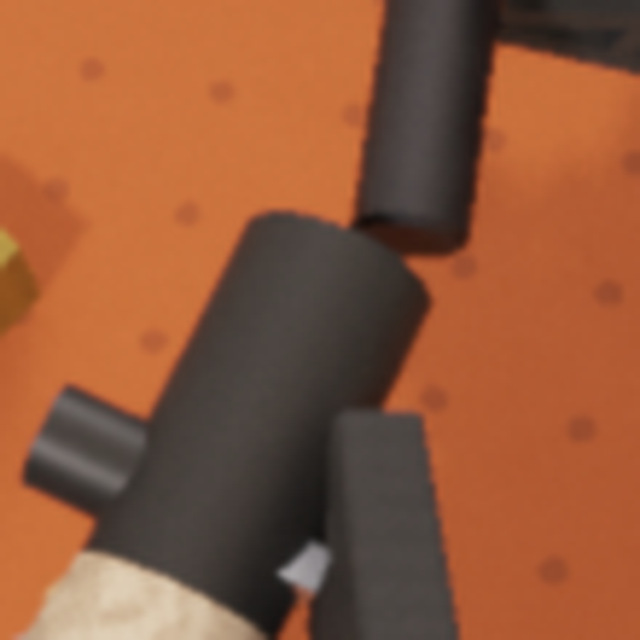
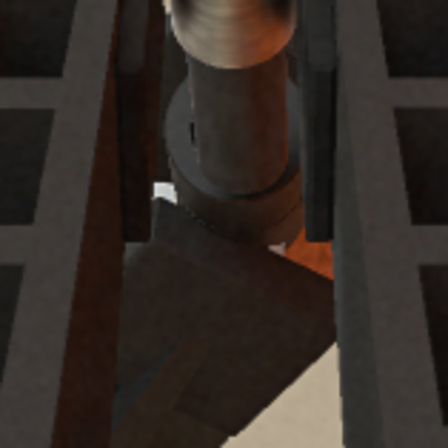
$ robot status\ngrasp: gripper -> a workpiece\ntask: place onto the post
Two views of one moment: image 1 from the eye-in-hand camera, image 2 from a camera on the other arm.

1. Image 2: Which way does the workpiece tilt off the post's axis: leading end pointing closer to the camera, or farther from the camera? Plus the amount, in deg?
16° closer
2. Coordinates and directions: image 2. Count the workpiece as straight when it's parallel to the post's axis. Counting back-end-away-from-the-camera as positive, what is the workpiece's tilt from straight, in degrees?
16 degrees
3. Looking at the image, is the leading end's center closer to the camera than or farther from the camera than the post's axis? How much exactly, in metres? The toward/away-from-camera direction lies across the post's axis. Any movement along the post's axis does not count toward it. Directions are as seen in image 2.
0.0051 m farther
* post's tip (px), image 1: x=408, y=242
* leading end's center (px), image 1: x=339, y=263
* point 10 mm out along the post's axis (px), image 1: x=389, y=369
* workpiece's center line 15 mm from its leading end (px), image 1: x=254, y=439
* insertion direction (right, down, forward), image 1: [0.17, -0.96, 0.21]
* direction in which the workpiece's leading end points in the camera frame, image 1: [0.44, -0.87, 0.23]
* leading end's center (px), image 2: x=238, y=127
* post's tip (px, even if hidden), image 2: x=242, y=155
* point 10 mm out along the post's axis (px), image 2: x=246, y=209
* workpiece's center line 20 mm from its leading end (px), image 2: x=242, y=179
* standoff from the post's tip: 0.0029 m
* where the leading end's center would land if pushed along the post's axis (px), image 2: x=236, y=111
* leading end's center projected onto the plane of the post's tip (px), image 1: x=344, y=226
